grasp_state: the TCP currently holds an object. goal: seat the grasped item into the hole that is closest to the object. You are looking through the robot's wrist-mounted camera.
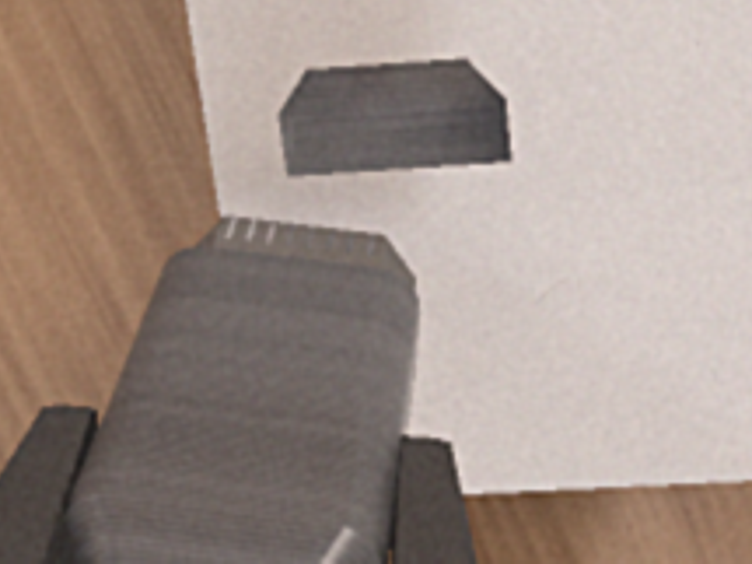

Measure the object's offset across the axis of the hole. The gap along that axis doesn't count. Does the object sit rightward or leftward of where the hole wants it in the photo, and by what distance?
Leftward, 6.9 mm

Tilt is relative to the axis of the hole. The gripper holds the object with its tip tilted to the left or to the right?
The tip is tilted to the right.

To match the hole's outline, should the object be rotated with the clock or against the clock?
against

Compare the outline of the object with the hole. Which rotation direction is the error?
Clockwise

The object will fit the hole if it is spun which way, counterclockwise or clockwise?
counterclockwise

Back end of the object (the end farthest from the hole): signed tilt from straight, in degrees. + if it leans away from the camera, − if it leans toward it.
2°

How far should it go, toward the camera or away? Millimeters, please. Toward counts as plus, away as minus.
+15.5 mm

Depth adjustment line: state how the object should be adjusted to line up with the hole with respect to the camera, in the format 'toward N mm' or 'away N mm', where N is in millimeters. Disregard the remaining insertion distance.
toward 15.5 mm

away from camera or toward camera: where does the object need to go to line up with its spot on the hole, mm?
toward camera, 15.5 mm
